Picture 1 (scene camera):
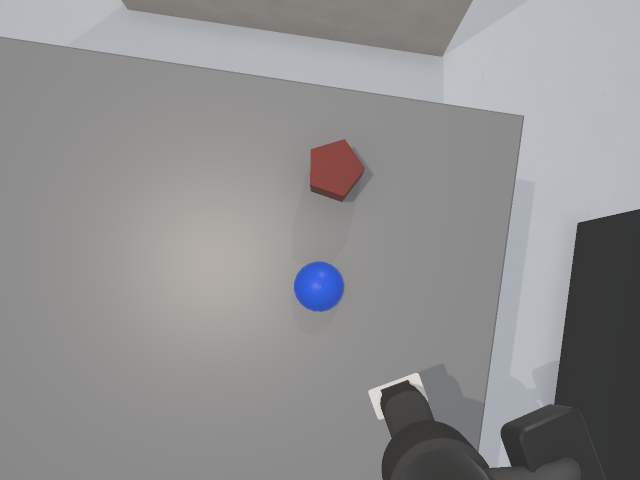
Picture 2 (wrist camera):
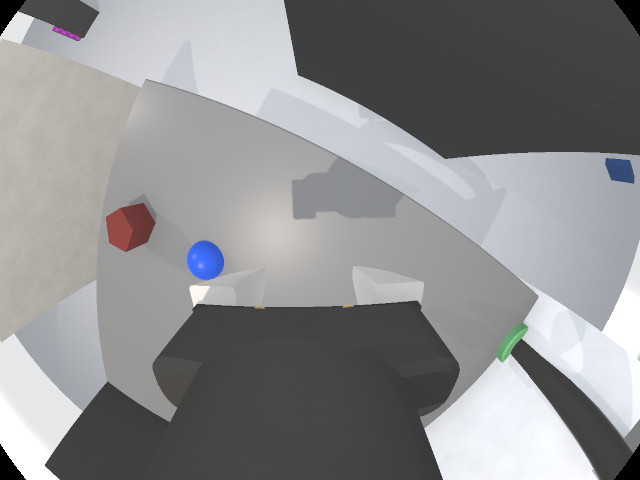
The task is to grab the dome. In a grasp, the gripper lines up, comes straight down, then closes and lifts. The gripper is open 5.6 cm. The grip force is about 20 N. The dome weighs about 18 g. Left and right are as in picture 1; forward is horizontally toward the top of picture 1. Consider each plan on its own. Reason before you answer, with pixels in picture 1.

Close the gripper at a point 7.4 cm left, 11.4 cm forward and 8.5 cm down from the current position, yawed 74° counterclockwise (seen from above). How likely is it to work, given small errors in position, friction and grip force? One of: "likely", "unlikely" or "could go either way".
Open fingertips: (282, 286) and (343, 281)
Their height above the table: 2.2 cm
Way in: clear.
The fingers overlap it by 0.2 cm from their tips.
They meet a corner or a slope.
That's too steep for friction to hold.
Answer: unlikely

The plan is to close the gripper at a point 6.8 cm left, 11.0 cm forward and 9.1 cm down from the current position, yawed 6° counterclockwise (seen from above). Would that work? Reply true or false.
Open fingertips: (306, 260) and (333, 314)
Their height above the table: 1.5 cm
Way in: clear.
The fingers overlap it by 0.9 cm from their tips.
They meet a corner or a slope.
That's too steep for friction to hold.
Answer: false
